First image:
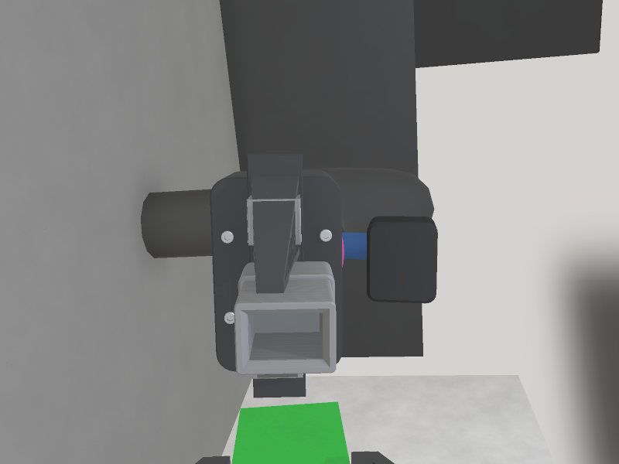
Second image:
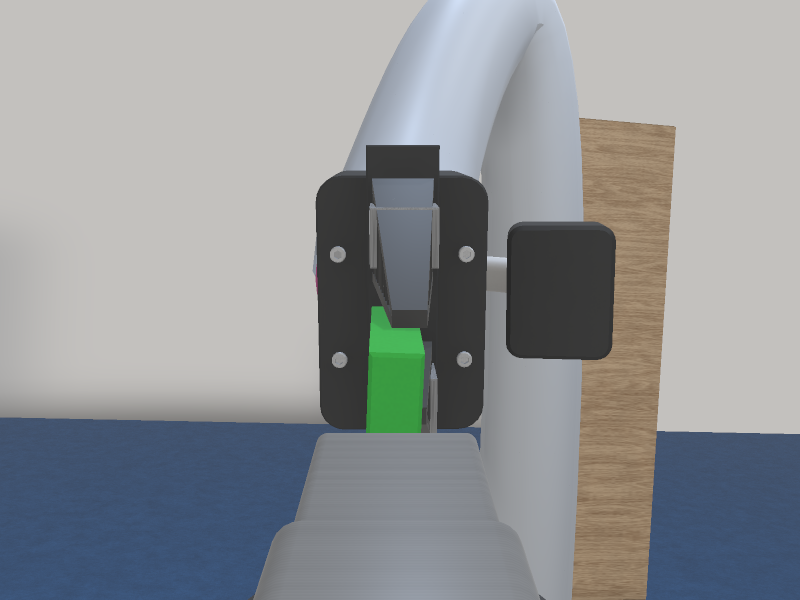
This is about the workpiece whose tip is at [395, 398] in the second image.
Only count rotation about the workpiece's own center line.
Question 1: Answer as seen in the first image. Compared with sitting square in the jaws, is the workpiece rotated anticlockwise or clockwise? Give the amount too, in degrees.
2° anticlockwise
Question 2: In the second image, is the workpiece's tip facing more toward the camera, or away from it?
Toward
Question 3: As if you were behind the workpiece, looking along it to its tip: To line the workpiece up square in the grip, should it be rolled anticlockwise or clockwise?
Clockwise
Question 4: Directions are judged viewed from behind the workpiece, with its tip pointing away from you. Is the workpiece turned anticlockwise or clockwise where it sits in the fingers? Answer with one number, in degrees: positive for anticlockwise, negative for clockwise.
2
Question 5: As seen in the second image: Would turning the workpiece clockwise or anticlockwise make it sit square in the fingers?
Anticlockwise
